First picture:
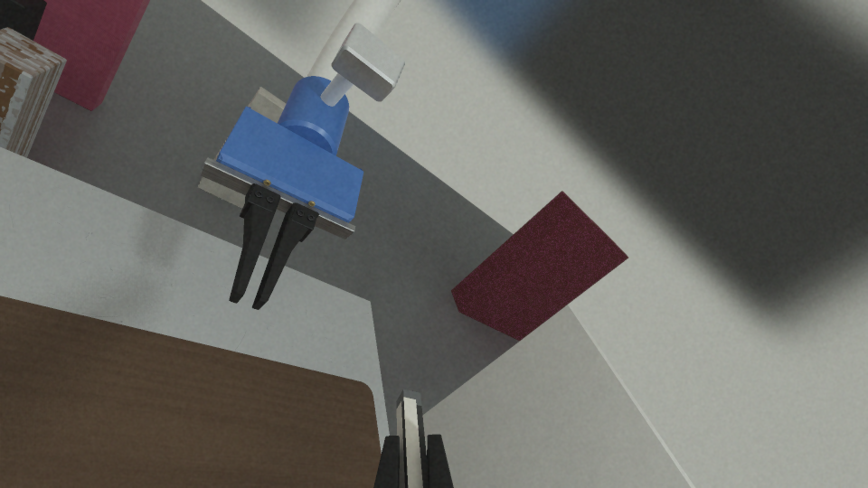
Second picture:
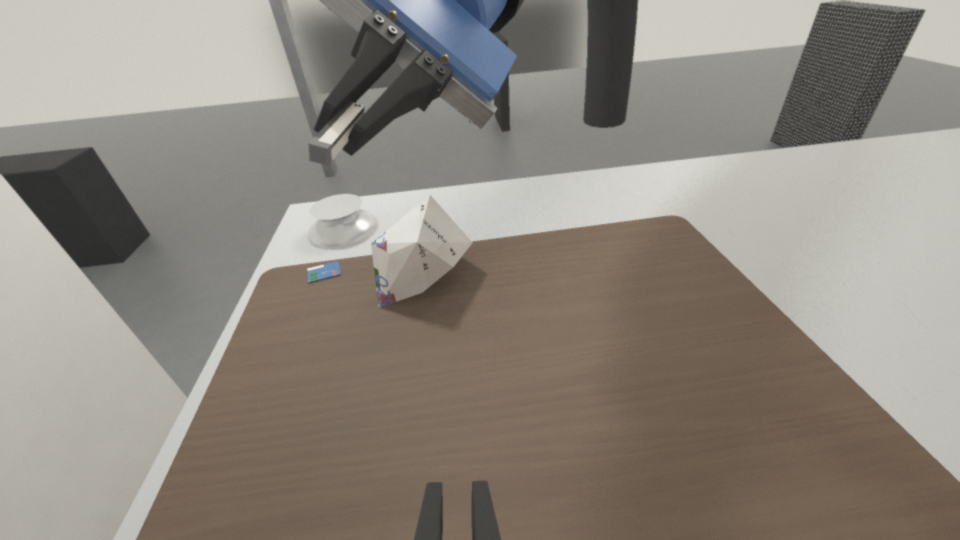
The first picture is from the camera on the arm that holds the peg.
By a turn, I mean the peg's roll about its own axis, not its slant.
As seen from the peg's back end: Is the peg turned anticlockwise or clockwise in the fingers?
clockwise
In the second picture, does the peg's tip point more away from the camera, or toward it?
toward
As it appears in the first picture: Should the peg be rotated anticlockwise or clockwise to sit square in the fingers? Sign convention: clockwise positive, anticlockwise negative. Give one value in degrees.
-23.5
